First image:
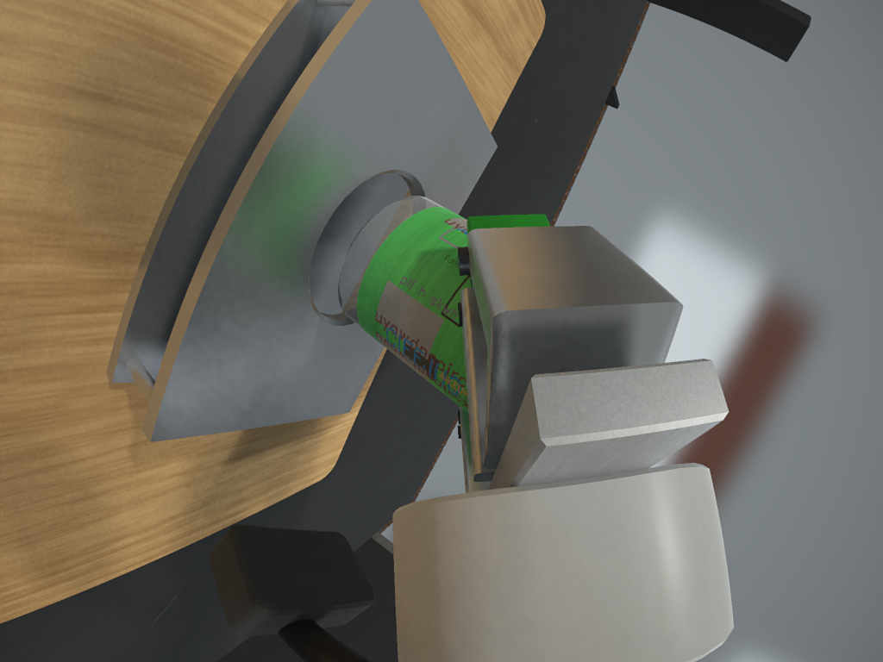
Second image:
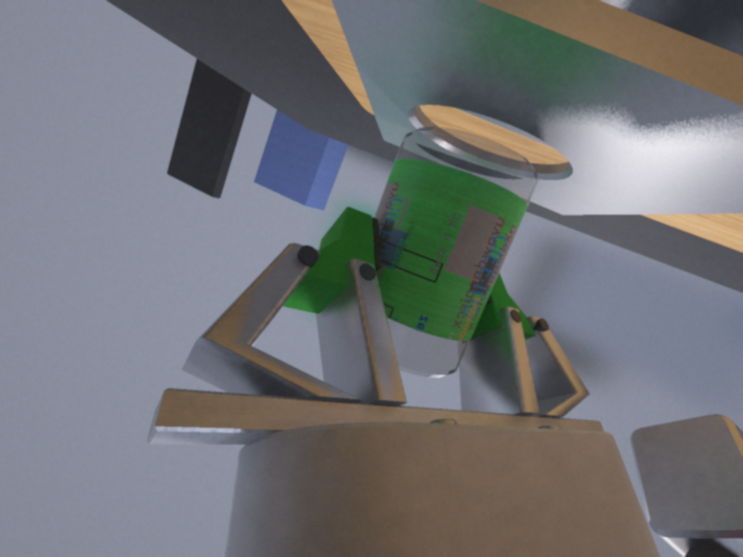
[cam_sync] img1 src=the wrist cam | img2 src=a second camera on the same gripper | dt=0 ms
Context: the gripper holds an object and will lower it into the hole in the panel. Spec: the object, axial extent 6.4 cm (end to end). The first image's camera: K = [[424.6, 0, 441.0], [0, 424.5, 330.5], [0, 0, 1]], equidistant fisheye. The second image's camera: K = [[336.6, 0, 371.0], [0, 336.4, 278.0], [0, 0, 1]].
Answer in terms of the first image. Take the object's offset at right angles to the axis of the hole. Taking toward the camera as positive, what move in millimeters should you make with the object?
2.9 mm
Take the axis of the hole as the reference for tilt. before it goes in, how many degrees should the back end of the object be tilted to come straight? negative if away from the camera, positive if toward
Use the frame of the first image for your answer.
-3°
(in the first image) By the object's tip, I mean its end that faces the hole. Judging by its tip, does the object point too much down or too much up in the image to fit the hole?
up
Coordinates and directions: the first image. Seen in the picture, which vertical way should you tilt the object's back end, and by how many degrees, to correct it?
Up, 4°
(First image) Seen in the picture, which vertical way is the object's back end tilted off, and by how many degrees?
Down, 4°
